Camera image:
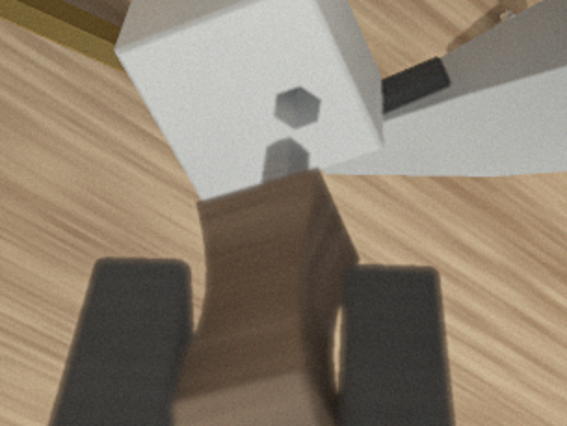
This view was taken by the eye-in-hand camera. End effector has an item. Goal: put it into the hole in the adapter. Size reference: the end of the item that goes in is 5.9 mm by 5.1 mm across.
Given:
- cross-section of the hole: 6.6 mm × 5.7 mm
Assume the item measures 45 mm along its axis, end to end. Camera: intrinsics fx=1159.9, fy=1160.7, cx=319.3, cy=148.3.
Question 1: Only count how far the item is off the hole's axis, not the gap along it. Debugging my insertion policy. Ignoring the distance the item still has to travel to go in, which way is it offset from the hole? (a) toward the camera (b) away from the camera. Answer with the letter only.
a

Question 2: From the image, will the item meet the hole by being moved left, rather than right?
No

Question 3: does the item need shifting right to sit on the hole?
yes
